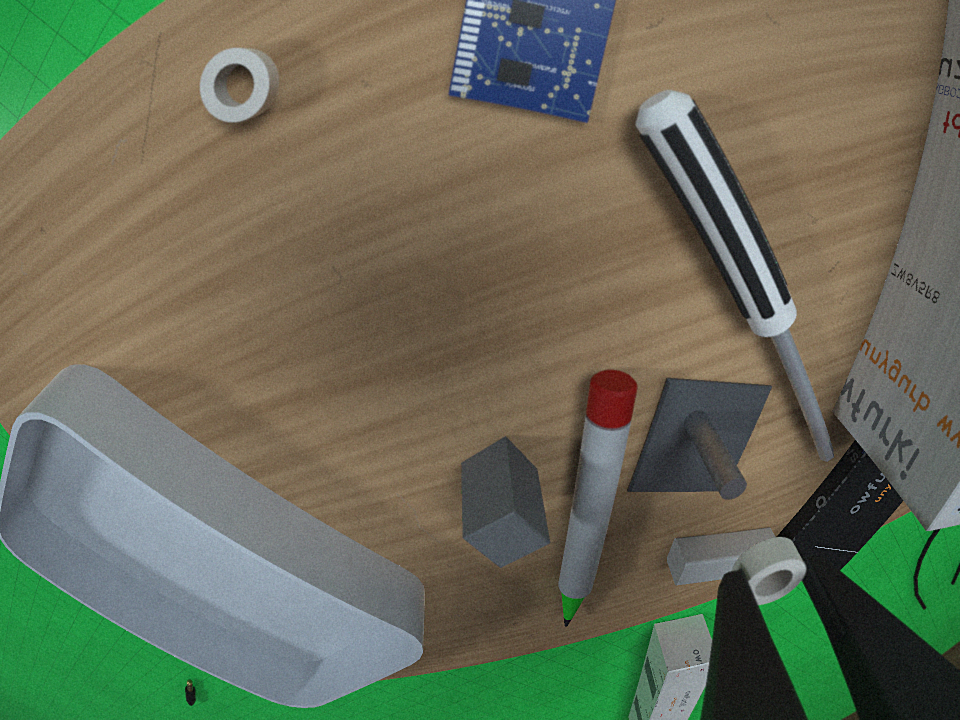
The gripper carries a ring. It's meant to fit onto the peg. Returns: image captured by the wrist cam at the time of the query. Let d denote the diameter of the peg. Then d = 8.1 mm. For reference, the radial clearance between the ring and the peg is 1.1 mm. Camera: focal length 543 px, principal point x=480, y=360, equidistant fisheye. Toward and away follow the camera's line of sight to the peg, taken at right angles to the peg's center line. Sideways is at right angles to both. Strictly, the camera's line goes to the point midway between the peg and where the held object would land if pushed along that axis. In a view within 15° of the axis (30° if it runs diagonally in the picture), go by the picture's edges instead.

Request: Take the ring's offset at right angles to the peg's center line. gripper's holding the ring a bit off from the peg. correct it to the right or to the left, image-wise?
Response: to the right
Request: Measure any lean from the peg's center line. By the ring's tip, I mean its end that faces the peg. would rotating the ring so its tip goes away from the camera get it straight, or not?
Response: no
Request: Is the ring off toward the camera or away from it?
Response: away
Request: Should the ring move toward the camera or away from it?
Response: toward
